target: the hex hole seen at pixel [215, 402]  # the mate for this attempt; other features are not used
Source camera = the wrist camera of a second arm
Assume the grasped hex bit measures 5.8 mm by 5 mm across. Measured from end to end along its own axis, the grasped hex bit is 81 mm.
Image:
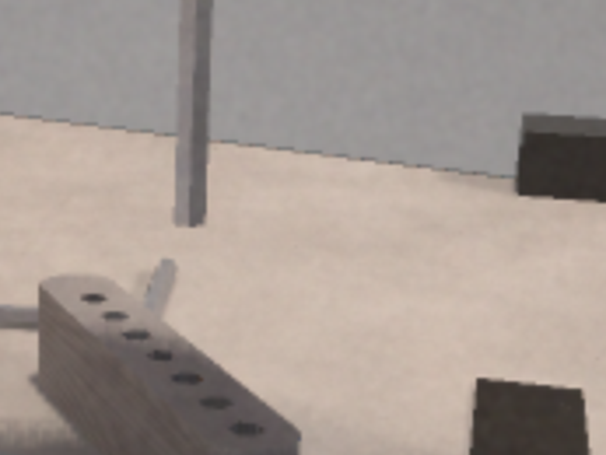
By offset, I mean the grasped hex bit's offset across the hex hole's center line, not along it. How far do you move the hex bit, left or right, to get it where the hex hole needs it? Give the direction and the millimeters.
6 mm right

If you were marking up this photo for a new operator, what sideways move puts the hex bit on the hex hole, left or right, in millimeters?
Right, 6 mm
